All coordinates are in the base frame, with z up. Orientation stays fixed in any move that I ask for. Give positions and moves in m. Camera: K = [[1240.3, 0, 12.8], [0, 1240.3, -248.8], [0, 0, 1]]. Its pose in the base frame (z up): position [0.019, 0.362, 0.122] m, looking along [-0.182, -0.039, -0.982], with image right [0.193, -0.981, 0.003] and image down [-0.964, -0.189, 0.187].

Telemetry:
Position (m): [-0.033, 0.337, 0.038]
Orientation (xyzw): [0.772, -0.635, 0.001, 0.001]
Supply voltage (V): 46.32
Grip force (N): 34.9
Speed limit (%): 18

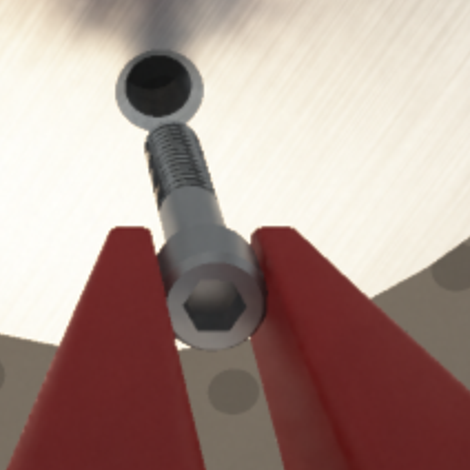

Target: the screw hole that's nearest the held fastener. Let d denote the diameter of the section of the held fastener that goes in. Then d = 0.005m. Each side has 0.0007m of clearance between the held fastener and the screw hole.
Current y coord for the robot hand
0.337

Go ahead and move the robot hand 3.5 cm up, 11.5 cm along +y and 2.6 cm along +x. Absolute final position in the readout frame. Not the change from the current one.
[-0.007, 0.452, 0.073]

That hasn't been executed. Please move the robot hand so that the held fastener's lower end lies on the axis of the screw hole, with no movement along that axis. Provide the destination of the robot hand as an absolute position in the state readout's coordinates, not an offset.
[-0.032, 0.337, 0.038]
